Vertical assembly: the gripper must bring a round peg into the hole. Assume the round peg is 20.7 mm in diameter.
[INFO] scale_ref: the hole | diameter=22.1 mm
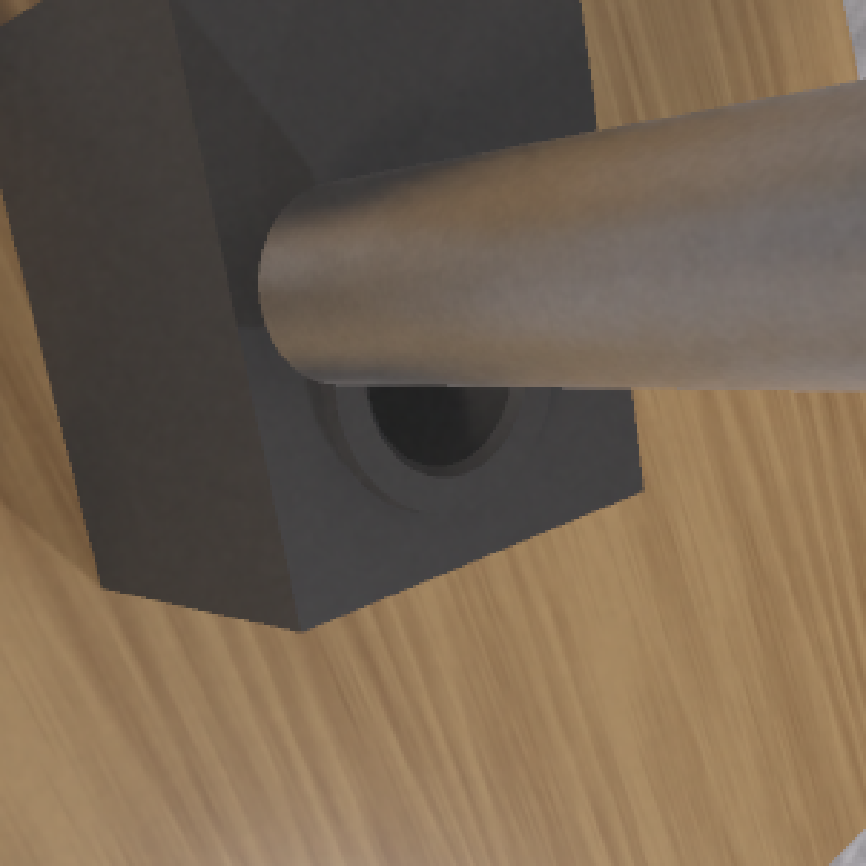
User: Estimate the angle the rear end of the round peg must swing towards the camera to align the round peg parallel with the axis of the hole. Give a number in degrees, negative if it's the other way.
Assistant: 0
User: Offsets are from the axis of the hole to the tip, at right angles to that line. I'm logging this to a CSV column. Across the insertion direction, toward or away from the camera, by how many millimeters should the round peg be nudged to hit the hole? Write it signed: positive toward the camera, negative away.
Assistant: -18.5
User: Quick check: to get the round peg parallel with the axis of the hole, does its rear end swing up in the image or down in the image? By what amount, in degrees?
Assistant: 2 deg up
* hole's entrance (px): (448, 371)
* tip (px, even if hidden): (328, 286)
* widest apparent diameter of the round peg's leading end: 162 px
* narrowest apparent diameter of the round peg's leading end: 126 px
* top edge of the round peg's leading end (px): (325, 204)
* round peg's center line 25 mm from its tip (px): (492, 271)
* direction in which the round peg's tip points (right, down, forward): [-0.51, -0.17, 0.84]
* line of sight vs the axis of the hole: 41 deg
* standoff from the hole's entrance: 2.8 mm
